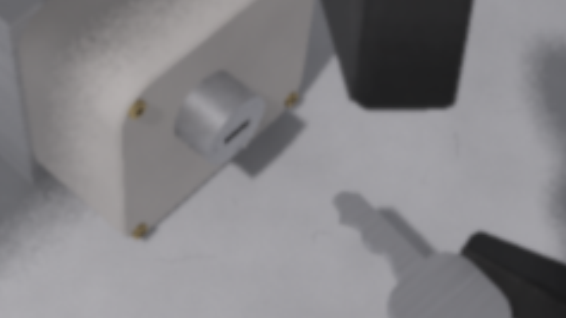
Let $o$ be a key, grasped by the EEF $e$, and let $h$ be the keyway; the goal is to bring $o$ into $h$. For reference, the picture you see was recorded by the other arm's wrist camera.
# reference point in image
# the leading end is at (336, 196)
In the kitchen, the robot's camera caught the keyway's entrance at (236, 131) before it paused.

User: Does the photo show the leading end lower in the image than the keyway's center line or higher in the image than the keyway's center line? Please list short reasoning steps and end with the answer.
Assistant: Leading end at (336, 196), keyway at (236, 131)
Gap along the axis ≈ 30.6 mm
Pushed straight in, it lands at (241, 122)
Its miss has a component of 10.4 px up in the image
Scale that way ≈ 4.07 px/mm
Offset = 10.4 / 4.07 = 2.6 mm
So: Higher
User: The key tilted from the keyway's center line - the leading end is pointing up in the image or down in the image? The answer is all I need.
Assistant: Up
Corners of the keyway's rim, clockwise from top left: (224, 139), (249, 117), (248, 124), (224, 145)
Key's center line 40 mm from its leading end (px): (454, 316)
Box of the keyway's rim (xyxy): [224, 117, 249, 145]
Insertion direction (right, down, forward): [-0.70, -0.58, 0.42]
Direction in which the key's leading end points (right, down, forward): [-0.63, -0.68, 0.39]
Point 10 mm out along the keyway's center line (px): (267, 155)
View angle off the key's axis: 76°
